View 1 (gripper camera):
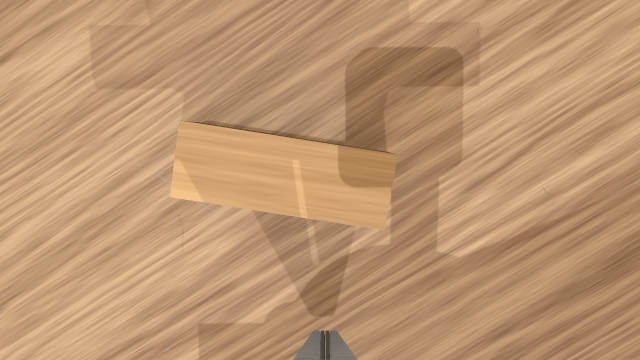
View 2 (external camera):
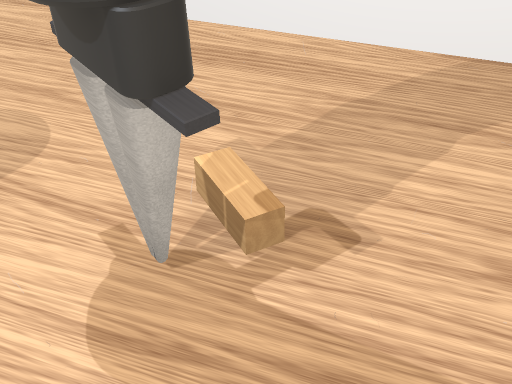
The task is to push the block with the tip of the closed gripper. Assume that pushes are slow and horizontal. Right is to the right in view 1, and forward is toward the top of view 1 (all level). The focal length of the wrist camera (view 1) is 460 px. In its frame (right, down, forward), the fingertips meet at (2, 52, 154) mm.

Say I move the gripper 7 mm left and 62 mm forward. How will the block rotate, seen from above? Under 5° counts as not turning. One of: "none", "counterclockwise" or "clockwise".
counterclockwise

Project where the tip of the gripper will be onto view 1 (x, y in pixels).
(302, 149)

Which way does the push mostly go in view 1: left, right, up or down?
up

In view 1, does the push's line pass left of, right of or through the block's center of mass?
Right of it

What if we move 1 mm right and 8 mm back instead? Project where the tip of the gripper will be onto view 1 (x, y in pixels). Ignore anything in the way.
(328, 358)

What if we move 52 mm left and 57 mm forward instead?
(163, 166)
